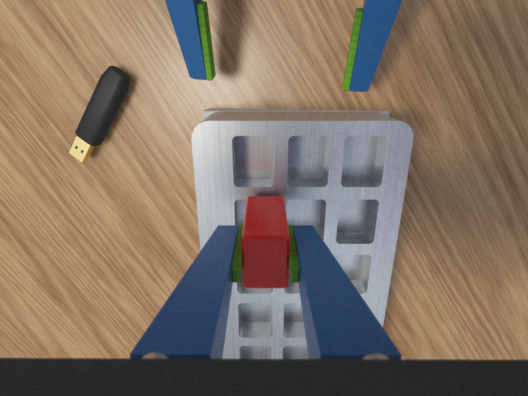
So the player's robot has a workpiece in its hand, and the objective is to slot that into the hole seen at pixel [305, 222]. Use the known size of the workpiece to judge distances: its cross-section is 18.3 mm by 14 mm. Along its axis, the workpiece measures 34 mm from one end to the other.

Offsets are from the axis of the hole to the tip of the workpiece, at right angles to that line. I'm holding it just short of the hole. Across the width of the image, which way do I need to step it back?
To the right.

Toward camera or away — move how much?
6.8 mm away from the camera.

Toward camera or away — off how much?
6.8 mm toward the camera.

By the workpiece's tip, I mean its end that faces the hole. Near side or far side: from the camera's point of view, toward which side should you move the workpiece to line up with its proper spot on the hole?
Far side
